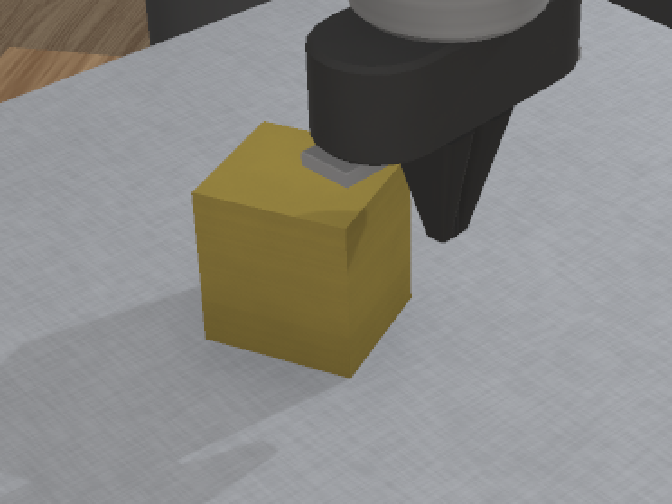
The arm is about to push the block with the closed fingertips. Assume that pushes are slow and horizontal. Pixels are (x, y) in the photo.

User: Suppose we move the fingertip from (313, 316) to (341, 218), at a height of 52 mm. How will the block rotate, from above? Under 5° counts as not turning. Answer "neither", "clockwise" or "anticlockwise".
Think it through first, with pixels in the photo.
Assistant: In the photo, it goes mostly up.
The center of mass is at (306, 247). Projected to the push's height, it's at (304, 210).
The push's line passes right of the center of mass.
Pushing up, right of the center of mass, turns it counterclockwise.
Answer: anticlockwise
